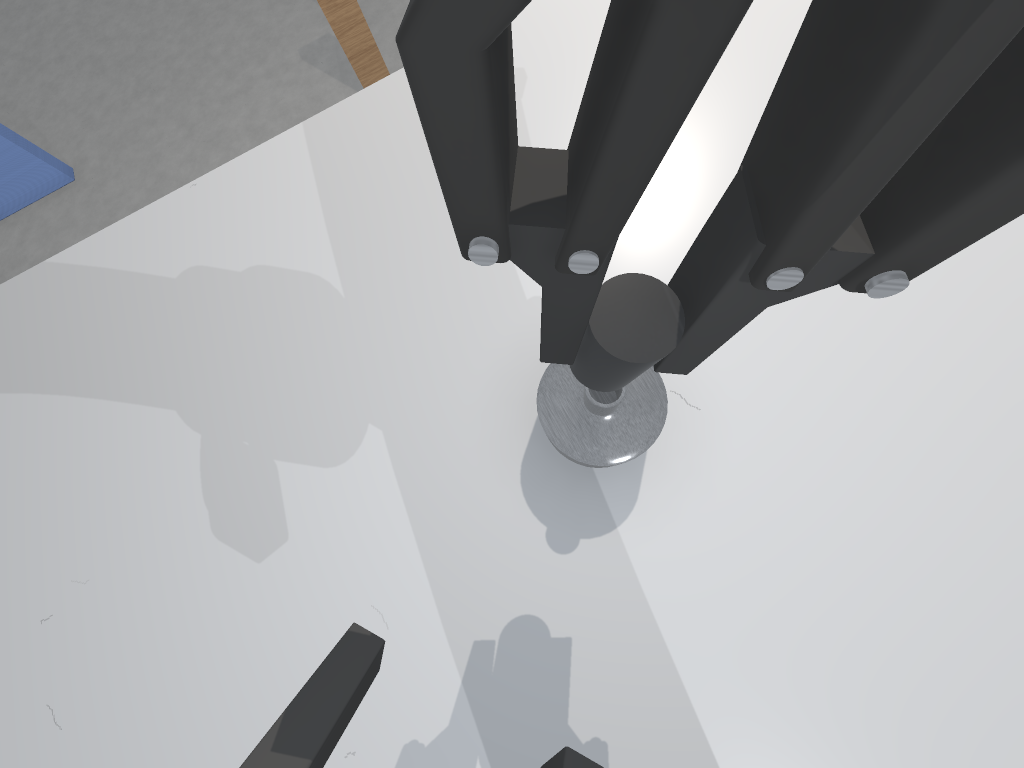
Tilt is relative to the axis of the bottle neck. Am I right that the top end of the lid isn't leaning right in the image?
No
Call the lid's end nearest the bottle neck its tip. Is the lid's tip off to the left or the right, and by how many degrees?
The left, 9°
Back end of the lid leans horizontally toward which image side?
Right
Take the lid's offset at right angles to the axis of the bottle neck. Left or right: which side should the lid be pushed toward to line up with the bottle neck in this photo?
right
